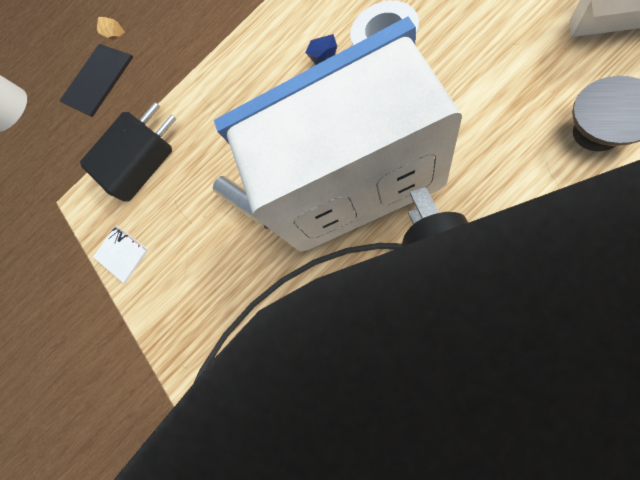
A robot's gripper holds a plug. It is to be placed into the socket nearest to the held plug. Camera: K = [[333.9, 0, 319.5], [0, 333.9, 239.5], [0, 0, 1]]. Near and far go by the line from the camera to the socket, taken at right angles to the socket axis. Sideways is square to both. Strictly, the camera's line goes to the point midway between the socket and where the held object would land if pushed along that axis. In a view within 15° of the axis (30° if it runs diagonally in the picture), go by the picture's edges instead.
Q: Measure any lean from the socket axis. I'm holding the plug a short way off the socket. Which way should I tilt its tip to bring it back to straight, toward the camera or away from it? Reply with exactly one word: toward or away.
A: toward
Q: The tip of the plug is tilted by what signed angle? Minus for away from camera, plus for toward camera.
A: -15°
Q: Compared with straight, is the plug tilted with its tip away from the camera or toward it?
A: It's tilted with its tip away from the camera.
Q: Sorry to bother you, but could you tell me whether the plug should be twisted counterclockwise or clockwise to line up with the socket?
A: Counterclockwise
